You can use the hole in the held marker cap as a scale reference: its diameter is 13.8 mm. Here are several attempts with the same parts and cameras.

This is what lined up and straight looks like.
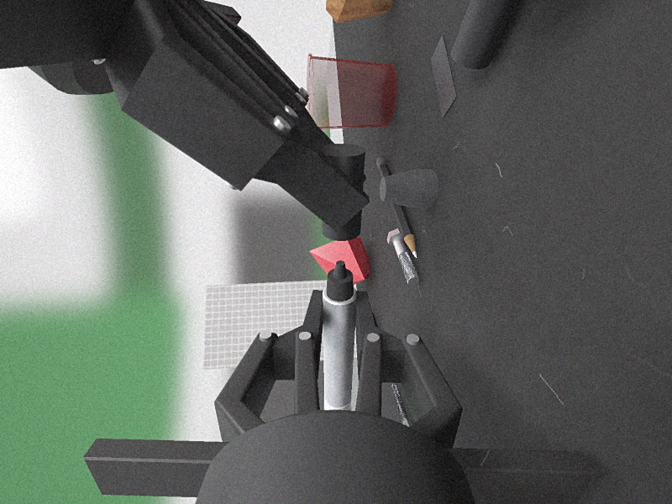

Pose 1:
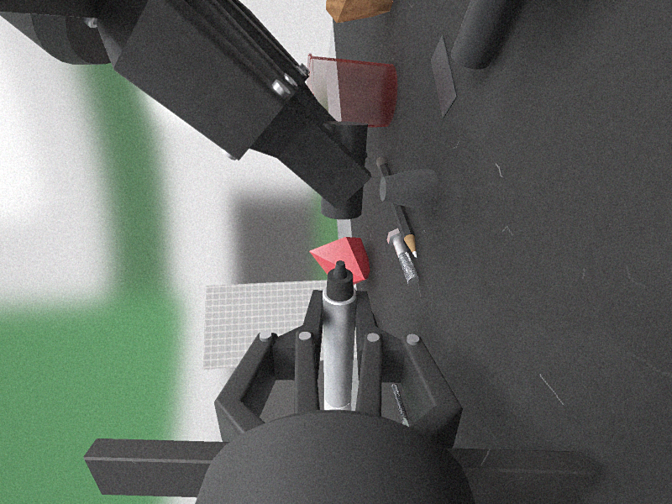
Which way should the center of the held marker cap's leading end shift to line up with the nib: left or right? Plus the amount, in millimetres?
0.1 mm right
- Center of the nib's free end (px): (340, 262)
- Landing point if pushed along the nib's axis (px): (340, 262)
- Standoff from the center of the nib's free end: 24.0 mm

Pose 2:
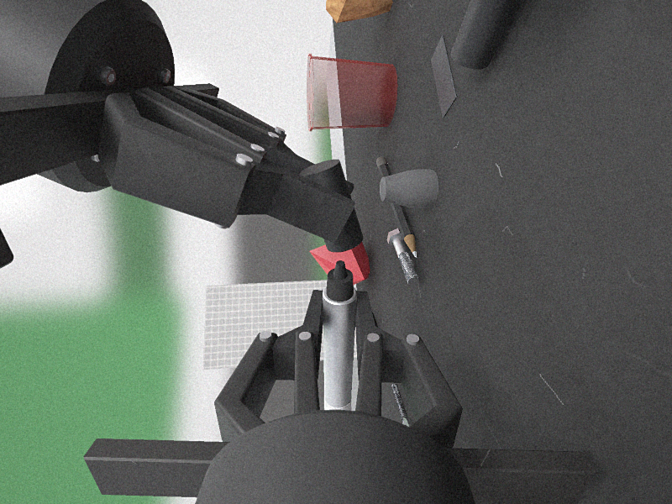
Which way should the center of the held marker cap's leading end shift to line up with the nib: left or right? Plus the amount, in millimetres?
1.8 mm left
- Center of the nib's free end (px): (340, 262)
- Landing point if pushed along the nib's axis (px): (344, 262)
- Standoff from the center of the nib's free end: 9.9 mm

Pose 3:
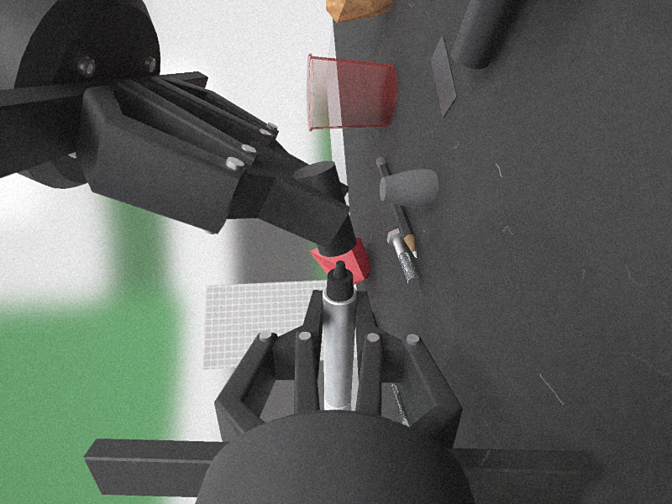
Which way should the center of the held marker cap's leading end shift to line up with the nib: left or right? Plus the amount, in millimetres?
1.3 mm right
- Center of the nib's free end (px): (340, 262)
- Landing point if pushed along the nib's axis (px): (337, 267)
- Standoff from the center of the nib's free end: 10.4 mm

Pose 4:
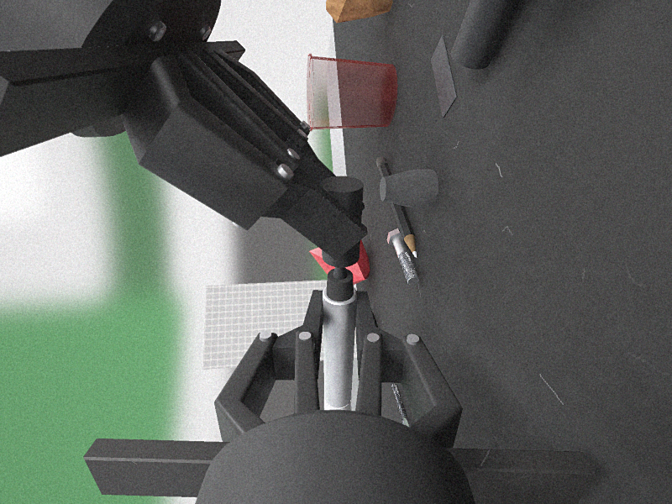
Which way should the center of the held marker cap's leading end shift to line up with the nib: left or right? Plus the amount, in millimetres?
0.0 mm
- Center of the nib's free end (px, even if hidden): (340, 262)
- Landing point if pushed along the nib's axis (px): (340, 263)
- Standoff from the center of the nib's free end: 3.2 mm

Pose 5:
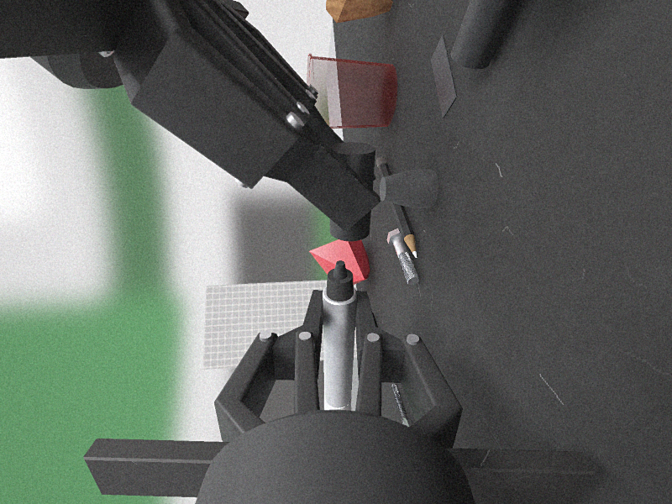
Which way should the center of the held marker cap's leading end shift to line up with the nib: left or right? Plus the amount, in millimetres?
3.4 mm left
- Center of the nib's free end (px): (340, 262)
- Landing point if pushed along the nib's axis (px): (348, 265)
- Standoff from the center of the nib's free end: 16.8 mm
